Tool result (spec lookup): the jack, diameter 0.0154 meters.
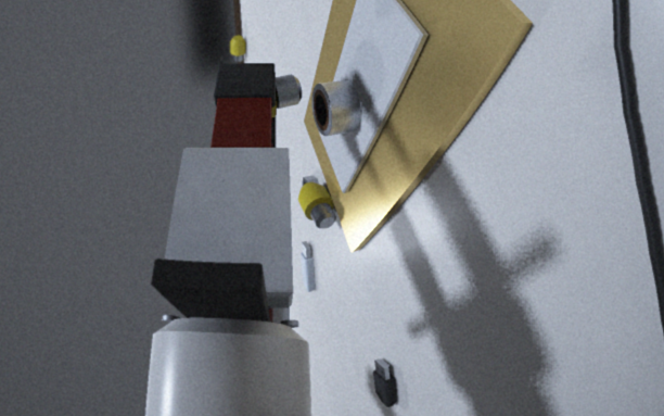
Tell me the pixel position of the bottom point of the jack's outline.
(322, 125)
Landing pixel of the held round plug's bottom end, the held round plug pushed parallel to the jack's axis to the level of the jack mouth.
(318, 85)
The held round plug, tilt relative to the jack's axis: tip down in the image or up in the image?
Up
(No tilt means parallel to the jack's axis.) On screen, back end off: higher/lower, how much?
Lower, 5°
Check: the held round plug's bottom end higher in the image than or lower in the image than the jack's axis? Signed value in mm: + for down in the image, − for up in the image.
-11.7
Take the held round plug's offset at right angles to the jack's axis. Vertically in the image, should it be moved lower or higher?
Lower
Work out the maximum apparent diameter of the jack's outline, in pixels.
32 px
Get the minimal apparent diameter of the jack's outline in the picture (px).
11 px
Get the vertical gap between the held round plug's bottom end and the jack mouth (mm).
9.9 mm
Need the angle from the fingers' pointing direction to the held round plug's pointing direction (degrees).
74°
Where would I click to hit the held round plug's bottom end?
(298, 88)
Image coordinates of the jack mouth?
(320, 110)
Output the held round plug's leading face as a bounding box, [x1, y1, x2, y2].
[295, 77, 302, 99]
